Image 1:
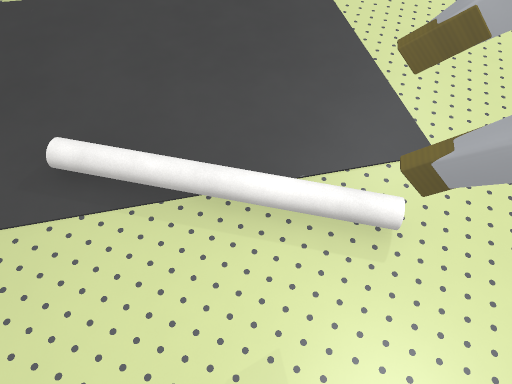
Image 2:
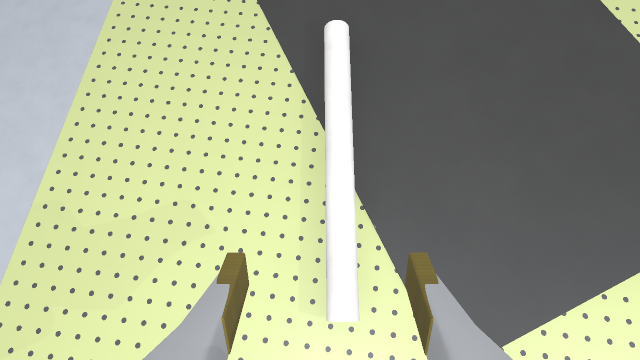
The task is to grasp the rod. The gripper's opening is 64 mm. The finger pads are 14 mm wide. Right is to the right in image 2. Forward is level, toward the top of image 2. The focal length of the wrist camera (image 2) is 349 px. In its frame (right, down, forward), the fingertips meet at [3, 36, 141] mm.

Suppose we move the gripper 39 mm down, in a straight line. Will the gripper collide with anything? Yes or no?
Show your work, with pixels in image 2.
Path of the gripper's tip: [326, 268] to [326, 274]
Height above the table: 95 mm to 57 mm
Nothing is in the way.
Answer: No
